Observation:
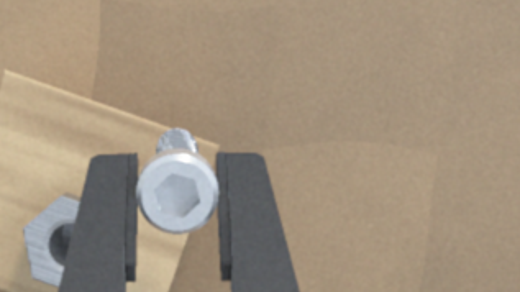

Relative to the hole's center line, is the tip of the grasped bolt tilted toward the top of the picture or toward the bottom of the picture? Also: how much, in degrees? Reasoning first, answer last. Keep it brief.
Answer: Tip at (176, 148)
30 mm back along its center line: (177, 181)
If it were straight, that would be at (176, 152)
The difference has a component of 29.5 px toward the bottom of the picture
At about 6.26 px/mm, that's 29.5 / 6.26 = 4.7 mm
Its back end leans asin(4.7 / 30) = 9° that way, so its tip points toward the top of the picture
Answer: 9° up

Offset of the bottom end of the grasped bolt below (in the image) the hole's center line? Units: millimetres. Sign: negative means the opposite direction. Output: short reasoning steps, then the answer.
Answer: Tip at (176, 148), hole at (70, 245)
Gap along the axis ≈ 9.4 mm
Pushed straight in, it lands at (177, 147)
Its miss has a component of 98.3 px toward the top of the picture
Scale that way ≈ 4.97 px/mm
Offset = 98.3 / 4.97 = 19.8 mm
Answer: -19.8

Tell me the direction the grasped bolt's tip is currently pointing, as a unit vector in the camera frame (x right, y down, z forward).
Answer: [0.00, -0.21, 0.98]

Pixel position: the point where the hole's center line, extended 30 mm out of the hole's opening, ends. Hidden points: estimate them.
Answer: (50, 267)
